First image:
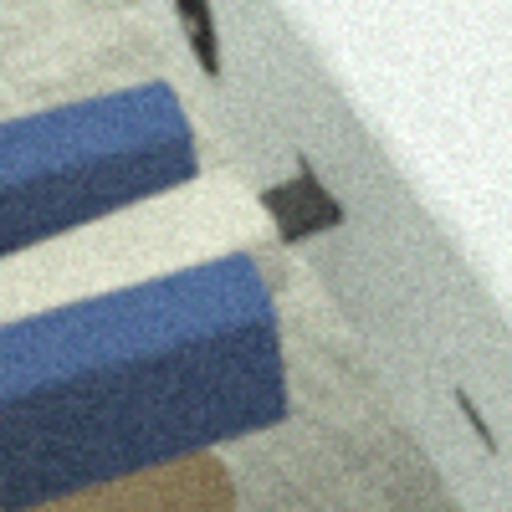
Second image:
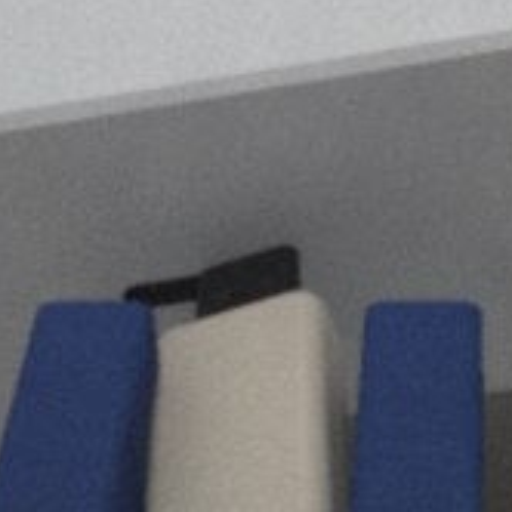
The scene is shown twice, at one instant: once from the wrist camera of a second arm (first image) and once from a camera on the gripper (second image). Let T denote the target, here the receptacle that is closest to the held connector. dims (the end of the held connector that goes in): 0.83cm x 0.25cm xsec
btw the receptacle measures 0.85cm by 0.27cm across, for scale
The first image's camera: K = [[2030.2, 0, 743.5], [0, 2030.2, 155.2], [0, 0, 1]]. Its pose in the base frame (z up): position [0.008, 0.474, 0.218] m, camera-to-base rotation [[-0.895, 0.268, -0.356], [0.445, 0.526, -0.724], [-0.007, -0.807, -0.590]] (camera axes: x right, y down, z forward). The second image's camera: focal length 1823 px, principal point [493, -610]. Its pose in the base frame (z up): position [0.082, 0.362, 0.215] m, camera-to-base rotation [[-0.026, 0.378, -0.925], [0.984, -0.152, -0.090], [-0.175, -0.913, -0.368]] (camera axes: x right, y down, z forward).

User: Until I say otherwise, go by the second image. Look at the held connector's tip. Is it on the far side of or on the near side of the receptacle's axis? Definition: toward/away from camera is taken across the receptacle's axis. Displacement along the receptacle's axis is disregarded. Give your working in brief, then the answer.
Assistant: The second image: tip at [248, 264], receptacle at [175, 291]
The first image: tip at [327, 195], receptacle at [311, 176]
Let g be the gap along the axis, d the offset away from the second image's camera, and s the offset to the right in the second image
s ≈ 5.4 mm
In the second image it looks -2.4 mm out along the axis: 0.75 g + 0.67 d - 0.01 s = -2.4
In the first image it looks -0.8 mm out along the axis: 0.98 g + 0.17 d - 0.12 s = -0.8
Solving: g = 0.6 mm, d = -4.1 mm
Answer: near side
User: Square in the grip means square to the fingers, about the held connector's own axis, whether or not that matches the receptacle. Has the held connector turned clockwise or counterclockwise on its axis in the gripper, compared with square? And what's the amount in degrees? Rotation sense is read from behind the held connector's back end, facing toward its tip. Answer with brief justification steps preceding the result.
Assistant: Across its tip, its midline runs from [198, 280] to [298, 249]
Square in the fingers, that would run from [195, 270] to [300, 259]
So it's rolled about 16° counterclockwise
Answer: counterclockwise, 16°
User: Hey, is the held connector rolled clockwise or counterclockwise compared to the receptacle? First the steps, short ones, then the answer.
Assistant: Across its tip, its midline runs from [198, 280] to [298, 249]
Matched to the receptacle, that would run from [197, 276] to [299, 252]
So it's rolled about 6° counterclockwise
Answer: counterclockwise
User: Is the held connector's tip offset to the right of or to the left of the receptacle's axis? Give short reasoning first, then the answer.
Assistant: Tip at [248, 264], receptacle at [175, 291]
Gap along the axis ≈ 0.5 mm
Pushed straight in, it lands at [248, 259]
Its miss has a component of 68.7 px right
Scale that way ≈ 12.73 px/mm
Offset = 68.7 / 12.73 = 5.4 mm
Answer: right
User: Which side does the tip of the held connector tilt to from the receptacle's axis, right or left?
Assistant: left
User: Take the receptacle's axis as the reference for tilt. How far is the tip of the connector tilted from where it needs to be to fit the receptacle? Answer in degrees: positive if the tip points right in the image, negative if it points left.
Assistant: -6°
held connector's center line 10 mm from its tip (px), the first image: [228, 238]
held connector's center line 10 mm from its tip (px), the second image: [248, 378]
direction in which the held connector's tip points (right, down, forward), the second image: [-0.12, -0.40, 0.91]
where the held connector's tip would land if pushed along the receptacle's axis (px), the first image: [332, 194]
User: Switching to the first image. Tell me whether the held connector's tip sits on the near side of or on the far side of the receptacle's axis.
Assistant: near side
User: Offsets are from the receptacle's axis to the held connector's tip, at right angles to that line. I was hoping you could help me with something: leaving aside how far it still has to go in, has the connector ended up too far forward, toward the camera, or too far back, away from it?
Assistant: forward
